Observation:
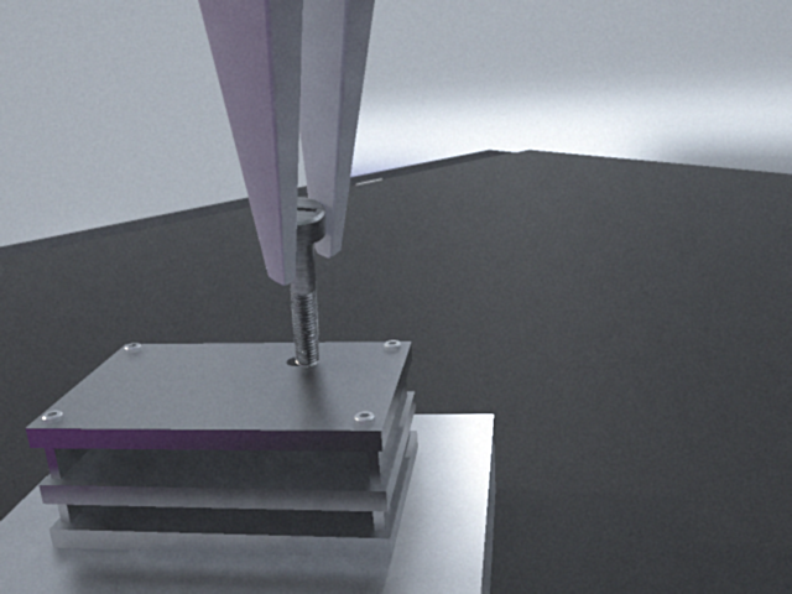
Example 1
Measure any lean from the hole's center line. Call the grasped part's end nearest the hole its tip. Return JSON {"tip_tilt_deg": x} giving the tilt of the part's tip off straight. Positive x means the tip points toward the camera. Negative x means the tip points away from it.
{"tip_tilt_deg": -18}
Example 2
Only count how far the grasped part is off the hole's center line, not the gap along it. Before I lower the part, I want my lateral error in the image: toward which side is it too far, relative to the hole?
The right.
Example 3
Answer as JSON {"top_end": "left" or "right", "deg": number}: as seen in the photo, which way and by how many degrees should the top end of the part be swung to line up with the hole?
{"top_end": "left", "deg": 2}
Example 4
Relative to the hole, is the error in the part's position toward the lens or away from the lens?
Toward the lens
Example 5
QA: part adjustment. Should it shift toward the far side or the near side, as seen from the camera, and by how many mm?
Far side, 3.1 mm
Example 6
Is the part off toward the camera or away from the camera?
toward the camera
